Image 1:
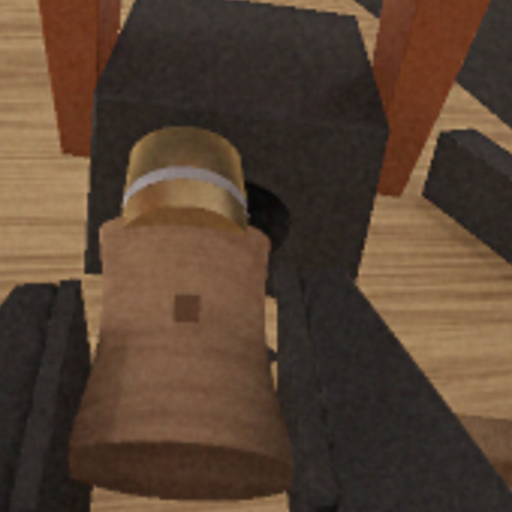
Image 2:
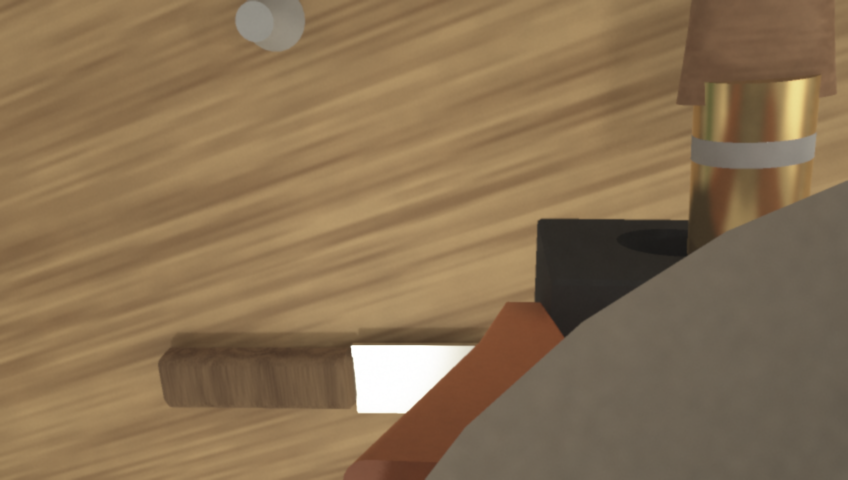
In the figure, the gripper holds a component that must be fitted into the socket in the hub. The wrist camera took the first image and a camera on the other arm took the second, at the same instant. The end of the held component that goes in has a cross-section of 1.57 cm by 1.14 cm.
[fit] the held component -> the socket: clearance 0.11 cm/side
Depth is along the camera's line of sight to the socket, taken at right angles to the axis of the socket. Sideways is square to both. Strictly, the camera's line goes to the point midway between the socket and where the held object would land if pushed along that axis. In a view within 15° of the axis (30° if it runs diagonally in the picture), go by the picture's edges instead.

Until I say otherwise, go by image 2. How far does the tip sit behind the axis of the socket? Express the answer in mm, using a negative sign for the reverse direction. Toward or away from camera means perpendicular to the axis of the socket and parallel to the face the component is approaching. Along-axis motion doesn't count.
-6.3
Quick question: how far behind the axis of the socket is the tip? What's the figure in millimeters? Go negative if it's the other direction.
-6.3
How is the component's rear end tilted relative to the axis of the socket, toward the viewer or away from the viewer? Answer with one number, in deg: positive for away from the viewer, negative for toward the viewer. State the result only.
-3
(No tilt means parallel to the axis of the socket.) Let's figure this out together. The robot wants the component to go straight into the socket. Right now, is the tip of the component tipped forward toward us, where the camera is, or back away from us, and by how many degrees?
Back away from us, 3 degrees.
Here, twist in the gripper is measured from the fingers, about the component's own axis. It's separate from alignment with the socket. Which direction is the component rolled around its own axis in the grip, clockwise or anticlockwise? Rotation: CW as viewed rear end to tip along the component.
Clockwise
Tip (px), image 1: [185, 162]
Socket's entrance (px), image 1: [230, 220]
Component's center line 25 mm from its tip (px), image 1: [184, 247]
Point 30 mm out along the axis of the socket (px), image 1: [221, 343]
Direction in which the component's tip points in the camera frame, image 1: [0.04, -0.53, 0.85]
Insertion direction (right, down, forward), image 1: [0.11, -0.56, 0.82]
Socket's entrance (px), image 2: [676, 242]
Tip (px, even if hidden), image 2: [744, 257]
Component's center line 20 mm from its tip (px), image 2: [754, 118]
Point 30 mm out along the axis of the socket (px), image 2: [695, 40]
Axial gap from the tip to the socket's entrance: 0.7 mm
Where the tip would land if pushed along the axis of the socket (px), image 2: [743, 262]
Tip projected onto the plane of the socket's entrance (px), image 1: [185, 160]
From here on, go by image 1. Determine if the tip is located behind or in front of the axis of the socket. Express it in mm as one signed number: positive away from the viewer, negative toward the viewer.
-8.9
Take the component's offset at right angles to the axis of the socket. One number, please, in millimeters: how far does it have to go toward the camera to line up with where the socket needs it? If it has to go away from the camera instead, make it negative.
-8.9 mm
